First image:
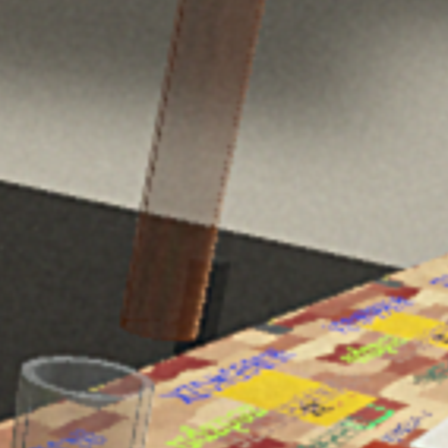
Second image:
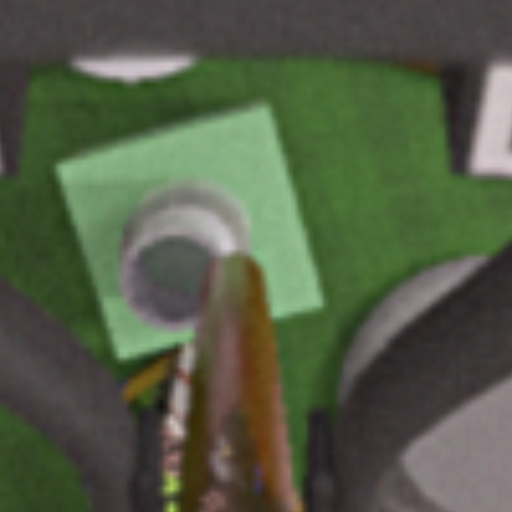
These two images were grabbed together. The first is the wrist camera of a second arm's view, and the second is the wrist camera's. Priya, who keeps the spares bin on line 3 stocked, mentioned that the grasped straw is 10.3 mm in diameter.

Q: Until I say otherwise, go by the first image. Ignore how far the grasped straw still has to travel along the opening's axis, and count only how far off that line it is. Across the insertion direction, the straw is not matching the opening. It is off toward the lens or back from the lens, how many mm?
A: Back from the lens, 5.4 mm.
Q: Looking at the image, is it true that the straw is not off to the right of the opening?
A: No
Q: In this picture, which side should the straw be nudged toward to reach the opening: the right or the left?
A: It should be nudged toward the left.
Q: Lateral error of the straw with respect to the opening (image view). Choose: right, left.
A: Right
